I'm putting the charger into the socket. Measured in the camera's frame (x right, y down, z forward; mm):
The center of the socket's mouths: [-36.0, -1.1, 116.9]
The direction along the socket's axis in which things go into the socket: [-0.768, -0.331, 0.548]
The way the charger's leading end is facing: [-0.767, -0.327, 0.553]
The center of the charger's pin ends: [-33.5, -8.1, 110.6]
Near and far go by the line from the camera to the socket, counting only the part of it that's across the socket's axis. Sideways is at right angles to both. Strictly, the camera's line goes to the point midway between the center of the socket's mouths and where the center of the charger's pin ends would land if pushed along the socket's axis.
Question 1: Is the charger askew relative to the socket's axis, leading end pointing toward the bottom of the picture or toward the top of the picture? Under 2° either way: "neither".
neither
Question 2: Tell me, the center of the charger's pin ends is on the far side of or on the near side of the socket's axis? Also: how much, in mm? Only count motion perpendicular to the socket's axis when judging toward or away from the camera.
Near side, 6.4 mm
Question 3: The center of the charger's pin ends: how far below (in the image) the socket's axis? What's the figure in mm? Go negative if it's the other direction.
-6.7
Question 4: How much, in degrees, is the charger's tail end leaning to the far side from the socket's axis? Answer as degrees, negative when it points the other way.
0
